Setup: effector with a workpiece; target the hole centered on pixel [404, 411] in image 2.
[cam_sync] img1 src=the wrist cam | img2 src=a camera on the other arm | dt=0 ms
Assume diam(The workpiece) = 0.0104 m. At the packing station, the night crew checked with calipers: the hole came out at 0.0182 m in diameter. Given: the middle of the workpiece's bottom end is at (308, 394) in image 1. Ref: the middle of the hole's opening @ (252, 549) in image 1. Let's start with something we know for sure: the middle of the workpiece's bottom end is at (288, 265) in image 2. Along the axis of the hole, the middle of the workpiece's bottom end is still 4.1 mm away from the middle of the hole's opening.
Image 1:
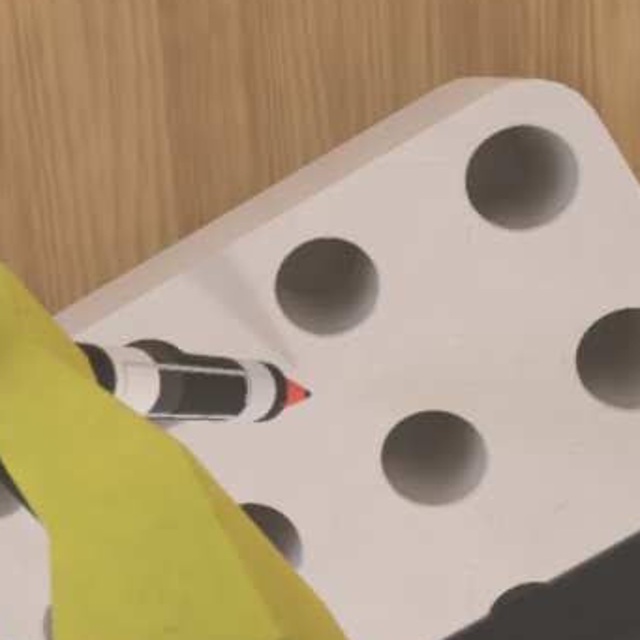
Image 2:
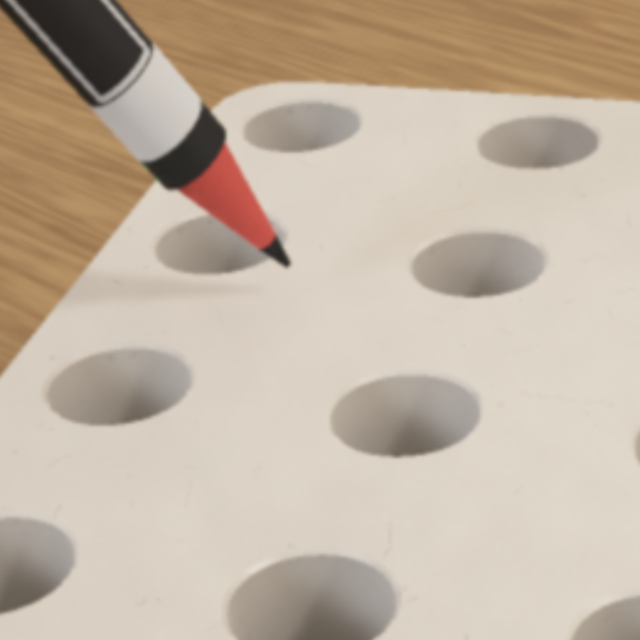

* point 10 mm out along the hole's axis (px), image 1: (253, 569)
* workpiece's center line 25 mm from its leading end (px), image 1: (243, 390)
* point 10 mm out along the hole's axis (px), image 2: (399, 336)
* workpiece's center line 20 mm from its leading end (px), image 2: (189, 152)
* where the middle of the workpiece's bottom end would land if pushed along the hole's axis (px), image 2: (291, 294)
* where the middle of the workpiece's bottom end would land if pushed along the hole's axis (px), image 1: (307, 388)

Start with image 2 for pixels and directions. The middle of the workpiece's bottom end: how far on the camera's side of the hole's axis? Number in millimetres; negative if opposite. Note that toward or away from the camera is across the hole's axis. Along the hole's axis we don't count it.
-30.7

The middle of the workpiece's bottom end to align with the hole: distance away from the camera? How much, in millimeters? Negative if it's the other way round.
-30.7

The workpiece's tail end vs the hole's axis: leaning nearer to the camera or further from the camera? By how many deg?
7° nearer

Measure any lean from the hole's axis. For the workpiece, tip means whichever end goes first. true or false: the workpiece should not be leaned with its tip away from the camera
true

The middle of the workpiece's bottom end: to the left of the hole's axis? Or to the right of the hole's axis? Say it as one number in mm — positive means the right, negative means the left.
-12.6

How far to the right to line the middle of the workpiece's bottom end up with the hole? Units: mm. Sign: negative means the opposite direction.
12.6

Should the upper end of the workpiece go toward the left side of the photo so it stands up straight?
No

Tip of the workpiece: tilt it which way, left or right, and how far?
31° to the left
